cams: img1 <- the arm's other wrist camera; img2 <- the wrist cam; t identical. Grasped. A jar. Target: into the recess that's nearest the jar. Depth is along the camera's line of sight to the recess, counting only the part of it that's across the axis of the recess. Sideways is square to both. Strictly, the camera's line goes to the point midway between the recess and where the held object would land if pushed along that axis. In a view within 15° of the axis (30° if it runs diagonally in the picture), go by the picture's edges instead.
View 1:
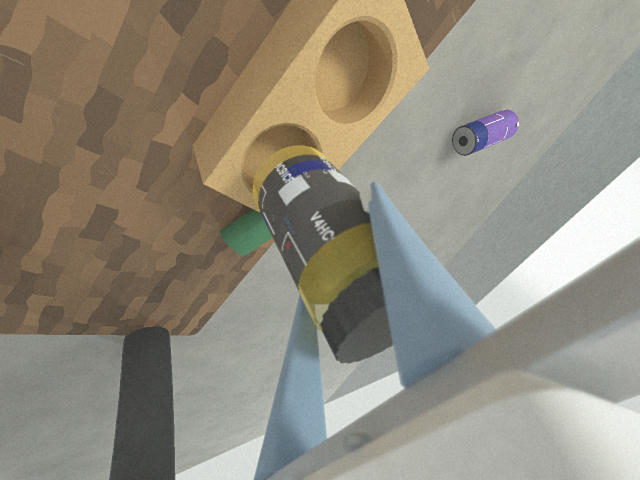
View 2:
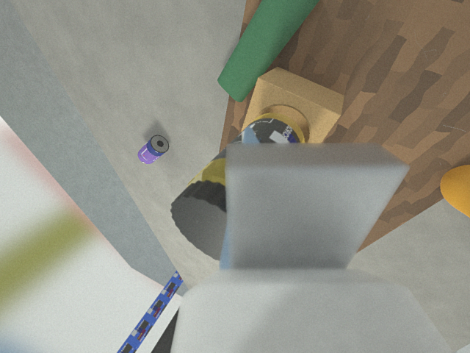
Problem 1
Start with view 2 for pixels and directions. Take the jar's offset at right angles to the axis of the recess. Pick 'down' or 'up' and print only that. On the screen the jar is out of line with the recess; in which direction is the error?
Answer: up
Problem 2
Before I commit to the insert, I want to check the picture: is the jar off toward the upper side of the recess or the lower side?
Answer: It's off toward the upper side in the picture.
